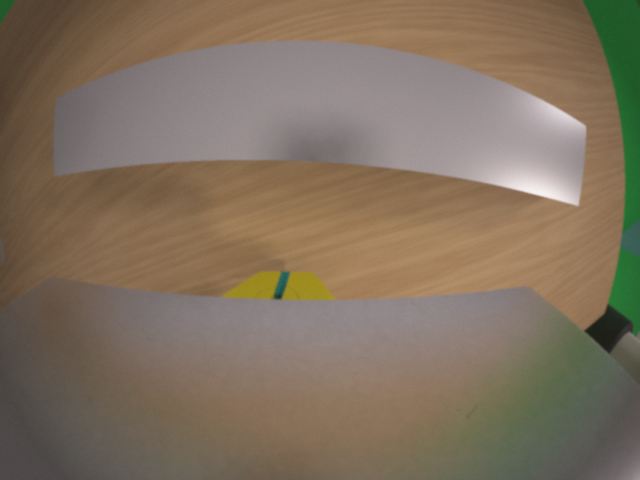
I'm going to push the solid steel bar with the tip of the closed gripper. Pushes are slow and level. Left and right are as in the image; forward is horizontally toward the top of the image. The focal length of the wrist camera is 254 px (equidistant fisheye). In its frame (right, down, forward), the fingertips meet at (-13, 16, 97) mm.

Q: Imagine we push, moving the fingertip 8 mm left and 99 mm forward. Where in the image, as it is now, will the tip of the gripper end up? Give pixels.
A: (263, 21)

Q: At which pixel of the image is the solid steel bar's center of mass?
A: (314, 105)

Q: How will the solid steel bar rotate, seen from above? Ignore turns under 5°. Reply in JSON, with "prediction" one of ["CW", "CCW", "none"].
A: {"prediction": "CW"}

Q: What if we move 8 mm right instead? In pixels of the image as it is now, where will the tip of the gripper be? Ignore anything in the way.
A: (306, 281)
